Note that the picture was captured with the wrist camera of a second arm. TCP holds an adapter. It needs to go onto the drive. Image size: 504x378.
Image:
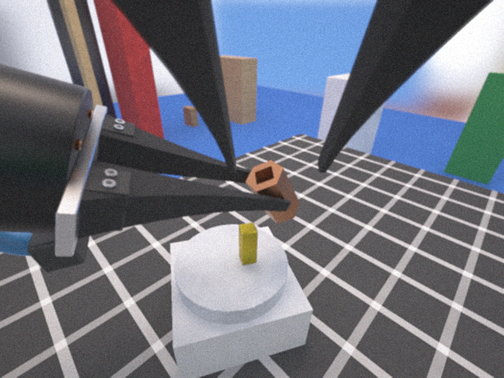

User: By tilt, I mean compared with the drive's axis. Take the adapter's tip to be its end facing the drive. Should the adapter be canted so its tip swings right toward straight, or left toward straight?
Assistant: Left
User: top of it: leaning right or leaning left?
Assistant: left
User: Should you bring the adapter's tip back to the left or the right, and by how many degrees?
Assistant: The left, 23°
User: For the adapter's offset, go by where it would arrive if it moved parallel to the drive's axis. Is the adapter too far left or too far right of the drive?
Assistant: right
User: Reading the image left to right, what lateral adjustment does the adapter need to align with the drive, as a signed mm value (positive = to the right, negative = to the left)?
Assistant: -27 mm
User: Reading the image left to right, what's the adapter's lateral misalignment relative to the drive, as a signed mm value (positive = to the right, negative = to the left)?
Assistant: +27 mm
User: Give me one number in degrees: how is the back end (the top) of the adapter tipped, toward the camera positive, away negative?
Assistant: +19°
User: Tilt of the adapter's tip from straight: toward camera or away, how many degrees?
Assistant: Away, 19°
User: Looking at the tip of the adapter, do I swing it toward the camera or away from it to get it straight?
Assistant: Toward
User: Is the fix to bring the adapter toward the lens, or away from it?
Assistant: Toward the lens, 15 mm.
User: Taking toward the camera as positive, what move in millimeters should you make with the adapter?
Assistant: 15 mm
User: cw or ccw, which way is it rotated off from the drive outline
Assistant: cw
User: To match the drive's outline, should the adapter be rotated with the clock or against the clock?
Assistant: against
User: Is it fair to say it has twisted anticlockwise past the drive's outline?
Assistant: No
